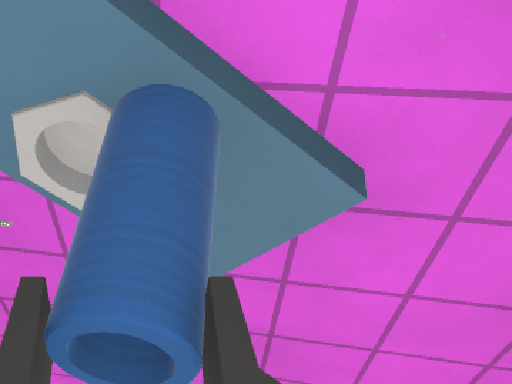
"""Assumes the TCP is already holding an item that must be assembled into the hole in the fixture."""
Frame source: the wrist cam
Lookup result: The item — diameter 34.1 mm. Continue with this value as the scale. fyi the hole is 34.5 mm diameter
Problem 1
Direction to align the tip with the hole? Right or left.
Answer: Left

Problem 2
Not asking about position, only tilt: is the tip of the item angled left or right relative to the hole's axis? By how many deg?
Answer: 2° left

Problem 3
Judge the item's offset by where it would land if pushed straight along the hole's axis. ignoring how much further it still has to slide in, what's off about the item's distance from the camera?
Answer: it's too close

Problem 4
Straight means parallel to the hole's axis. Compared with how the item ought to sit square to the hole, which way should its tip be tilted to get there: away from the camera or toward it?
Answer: Toward it

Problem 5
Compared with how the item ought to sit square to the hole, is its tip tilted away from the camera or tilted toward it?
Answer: Away from the camera
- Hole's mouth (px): (83, 161)
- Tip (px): (164, 132)
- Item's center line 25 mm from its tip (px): (153, 189)
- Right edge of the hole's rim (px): (130, 176)
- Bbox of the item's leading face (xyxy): [109, 84, 220, 173]
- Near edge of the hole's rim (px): (92, 124)
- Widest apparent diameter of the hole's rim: 101 px
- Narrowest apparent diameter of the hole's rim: 68 px
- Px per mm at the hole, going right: 2.9
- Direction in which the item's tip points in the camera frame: [0.17, -0.75, 0.64]
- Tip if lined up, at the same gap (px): (82, 163)
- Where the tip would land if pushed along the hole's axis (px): (164, 129)
